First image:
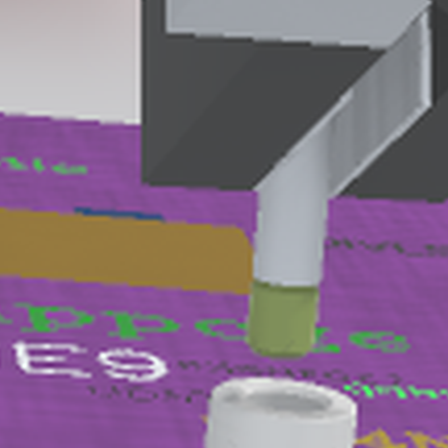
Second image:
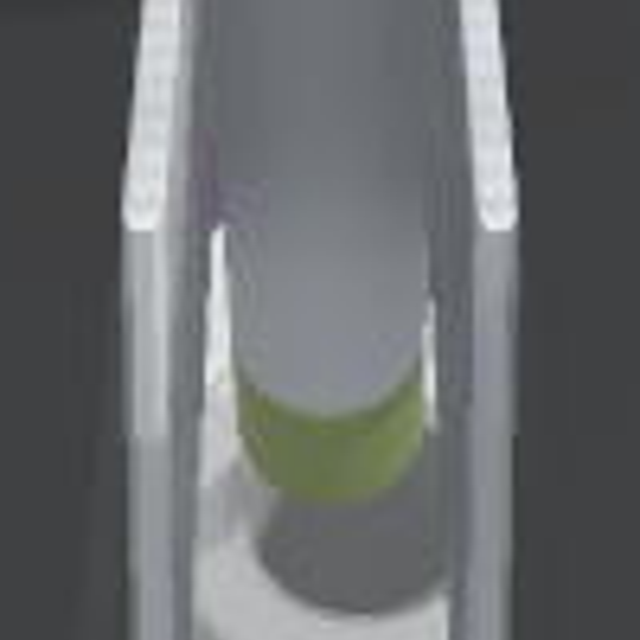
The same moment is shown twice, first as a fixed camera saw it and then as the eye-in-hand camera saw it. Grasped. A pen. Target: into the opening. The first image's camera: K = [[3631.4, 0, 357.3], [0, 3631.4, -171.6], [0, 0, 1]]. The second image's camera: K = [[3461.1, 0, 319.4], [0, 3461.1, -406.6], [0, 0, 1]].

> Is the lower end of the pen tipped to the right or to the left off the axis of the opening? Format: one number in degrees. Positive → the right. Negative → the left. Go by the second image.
1
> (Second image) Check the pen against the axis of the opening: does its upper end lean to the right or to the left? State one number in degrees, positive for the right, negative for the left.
-1
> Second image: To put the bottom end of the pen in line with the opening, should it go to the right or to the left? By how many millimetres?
right, 1.2 mm
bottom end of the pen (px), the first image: (278, 352)
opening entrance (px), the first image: (284, 397)
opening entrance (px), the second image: (357, 498)
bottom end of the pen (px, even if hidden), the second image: (331, 427)
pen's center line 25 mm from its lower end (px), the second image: (322, 107)
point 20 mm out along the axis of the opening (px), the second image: (362, 270)
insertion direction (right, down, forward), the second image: [0.00, 0.64, 0.77]
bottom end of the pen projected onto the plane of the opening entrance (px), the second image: (331, 481)
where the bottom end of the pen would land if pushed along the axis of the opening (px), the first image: (273, 395)
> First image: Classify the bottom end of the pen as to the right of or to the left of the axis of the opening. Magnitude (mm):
left, 1.3 mm
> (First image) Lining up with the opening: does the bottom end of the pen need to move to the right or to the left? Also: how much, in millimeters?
right, 1.3 mm
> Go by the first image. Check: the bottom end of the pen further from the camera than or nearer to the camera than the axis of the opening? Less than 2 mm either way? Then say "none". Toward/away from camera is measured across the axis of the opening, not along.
none
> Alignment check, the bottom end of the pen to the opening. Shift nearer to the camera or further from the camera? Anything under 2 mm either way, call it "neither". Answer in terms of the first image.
neither
